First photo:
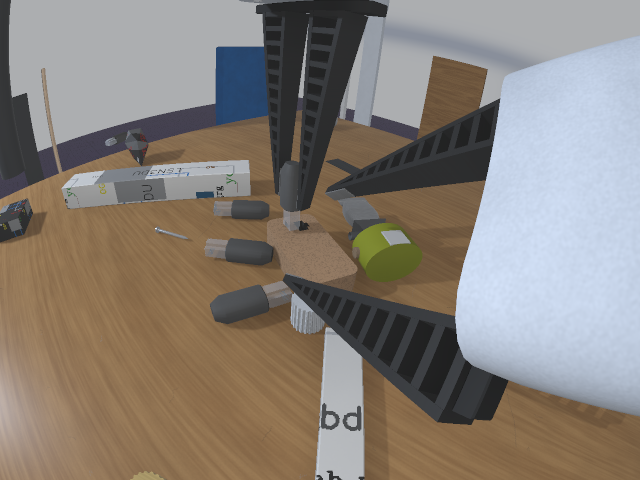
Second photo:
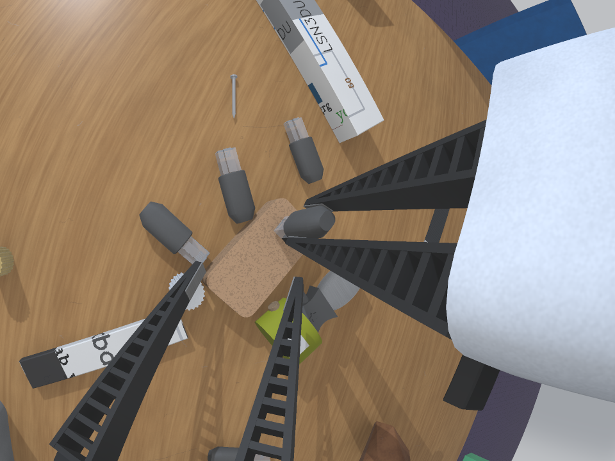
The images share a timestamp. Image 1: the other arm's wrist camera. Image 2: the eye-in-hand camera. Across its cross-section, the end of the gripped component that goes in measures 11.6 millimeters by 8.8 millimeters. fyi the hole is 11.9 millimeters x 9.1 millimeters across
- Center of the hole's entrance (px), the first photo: (300, 225)
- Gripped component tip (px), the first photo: (290, 226)
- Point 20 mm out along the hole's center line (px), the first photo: (302, 200)
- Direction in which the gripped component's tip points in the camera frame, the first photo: [-0.06, 0.86, 0.50]
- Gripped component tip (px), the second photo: (282, 227)
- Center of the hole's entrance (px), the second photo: (291, 235)
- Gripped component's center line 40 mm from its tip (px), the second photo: (321, 221)
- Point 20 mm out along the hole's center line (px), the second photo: (307, 235)
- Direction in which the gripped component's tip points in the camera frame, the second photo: [-0.55, 0.08, 0.83]
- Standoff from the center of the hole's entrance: 1.5 mm
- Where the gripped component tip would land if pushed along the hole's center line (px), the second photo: (281, 227)
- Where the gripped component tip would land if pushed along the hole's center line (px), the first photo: (290, 228)

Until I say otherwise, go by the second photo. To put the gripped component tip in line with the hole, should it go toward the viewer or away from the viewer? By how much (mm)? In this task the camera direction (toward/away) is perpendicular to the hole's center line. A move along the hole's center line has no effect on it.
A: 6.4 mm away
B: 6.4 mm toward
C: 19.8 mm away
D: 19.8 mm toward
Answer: A

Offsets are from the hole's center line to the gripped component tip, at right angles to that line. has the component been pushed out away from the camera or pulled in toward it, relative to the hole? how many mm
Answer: pulled in toward the camera, 6.4 mm

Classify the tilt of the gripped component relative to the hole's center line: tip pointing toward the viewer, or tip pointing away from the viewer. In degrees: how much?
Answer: Toward, 3°

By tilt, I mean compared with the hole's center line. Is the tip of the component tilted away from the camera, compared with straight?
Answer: No

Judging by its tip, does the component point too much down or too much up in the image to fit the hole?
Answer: down

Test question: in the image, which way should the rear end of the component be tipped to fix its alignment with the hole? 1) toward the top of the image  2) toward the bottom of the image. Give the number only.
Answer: 2

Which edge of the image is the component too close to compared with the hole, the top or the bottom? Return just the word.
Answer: top

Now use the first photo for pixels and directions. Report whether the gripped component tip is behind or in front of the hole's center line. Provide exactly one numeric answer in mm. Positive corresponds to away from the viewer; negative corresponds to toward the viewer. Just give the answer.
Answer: -4.3

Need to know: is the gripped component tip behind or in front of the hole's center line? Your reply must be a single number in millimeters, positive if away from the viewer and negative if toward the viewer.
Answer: -4.3
